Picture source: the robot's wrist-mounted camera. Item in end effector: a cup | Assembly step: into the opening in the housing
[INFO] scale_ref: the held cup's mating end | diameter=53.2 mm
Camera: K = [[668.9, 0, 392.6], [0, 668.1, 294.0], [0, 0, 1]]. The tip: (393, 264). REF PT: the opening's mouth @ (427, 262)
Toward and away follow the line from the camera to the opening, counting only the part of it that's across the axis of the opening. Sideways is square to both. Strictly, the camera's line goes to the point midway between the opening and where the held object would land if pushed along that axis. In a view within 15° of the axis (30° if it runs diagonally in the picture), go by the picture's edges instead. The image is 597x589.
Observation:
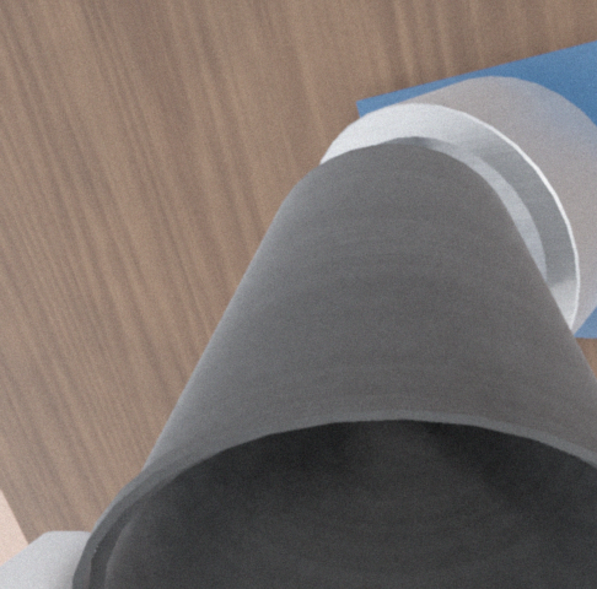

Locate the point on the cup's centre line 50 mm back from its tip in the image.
(393, 423)
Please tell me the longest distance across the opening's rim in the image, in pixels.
252 px
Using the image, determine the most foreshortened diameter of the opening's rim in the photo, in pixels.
198 px
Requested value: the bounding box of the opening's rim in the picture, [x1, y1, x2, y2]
[328, 136, 546, 372]
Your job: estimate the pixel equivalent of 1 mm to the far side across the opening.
3.3
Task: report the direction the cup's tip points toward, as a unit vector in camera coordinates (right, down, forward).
[0.00, -0.52, 0.86]
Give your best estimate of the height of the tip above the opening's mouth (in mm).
14.8 mm
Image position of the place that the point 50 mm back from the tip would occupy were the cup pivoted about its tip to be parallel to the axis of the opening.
(220, 377)
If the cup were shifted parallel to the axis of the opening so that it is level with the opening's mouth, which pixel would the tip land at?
(428, 240)
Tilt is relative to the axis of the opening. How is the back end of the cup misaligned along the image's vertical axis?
Tilted down
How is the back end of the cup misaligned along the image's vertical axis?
Tilted down
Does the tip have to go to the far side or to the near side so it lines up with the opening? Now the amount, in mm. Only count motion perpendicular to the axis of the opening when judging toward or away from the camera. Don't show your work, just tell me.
Far side, 3.7 mm
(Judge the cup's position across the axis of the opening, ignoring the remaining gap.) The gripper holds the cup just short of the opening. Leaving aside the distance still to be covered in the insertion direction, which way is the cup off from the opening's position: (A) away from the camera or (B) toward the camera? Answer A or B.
B
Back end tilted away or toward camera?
toward
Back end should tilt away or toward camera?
away
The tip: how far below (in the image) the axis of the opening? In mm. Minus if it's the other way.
-3.9
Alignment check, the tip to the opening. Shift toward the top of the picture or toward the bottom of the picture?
Down
